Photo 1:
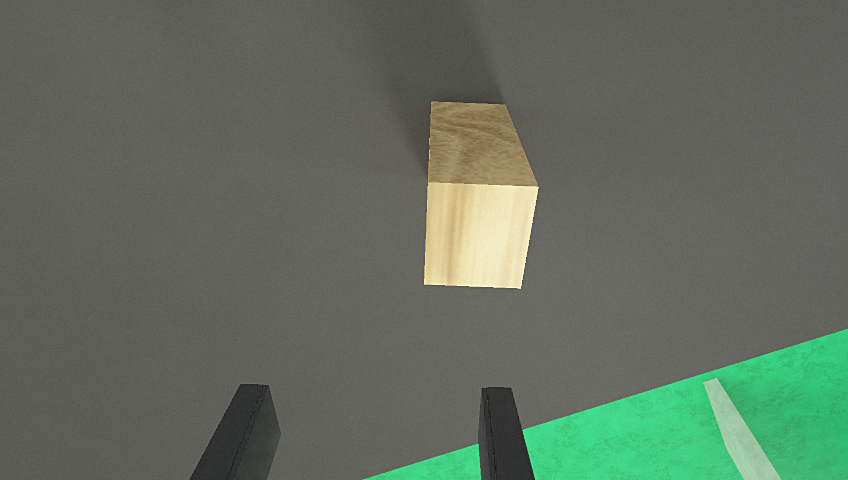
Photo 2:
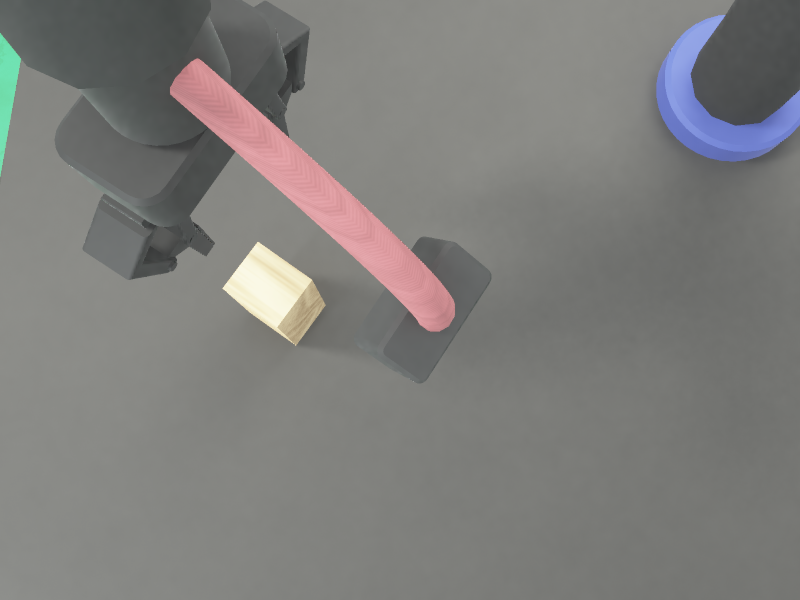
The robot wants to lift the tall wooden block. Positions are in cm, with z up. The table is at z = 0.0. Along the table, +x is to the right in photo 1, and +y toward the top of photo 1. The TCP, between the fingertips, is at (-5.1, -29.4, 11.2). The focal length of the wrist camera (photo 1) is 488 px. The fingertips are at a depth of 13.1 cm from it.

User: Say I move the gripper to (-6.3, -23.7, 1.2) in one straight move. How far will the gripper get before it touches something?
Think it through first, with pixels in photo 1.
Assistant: Path of the gripper's tip: (377, 411) to (364, 94)
Height above the table: 11.2 cm to 1.2 cm
After 4.0 cm, a finger hits the tall wooden block at (465, 248).
Answer: About 4.0 cm

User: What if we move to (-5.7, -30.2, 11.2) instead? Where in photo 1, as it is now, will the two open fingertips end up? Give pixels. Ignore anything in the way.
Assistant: (256, 428) and (454, 430)

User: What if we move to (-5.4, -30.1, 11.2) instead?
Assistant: (269, 426) and (467, 429)

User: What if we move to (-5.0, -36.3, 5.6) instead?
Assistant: (337, 410) and (461, 412)

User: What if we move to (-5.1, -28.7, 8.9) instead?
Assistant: (292, 332) and (475, 333)

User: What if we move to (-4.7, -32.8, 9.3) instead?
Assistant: (318, 432) and (480, 434)

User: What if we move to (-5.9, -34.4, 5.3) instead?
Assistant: (314, 373) and (443, 374)

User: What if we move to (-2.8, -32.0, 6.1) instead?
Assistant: (380, 347) and (524, 349)
